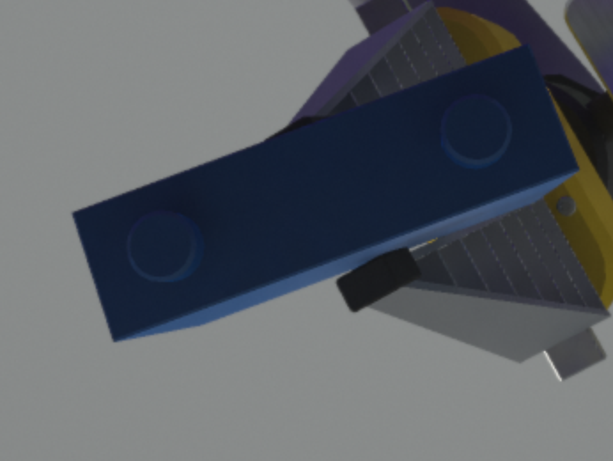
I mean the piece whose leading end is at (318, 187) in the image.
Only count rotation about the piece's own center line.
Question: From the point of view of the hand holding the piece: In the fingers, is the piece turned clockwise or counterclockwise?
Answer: Counterclockwise

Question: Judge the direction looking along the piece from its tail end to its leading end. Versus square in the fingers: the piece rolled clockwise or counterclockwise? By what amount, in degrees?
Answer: 8 degrees counterclockwise
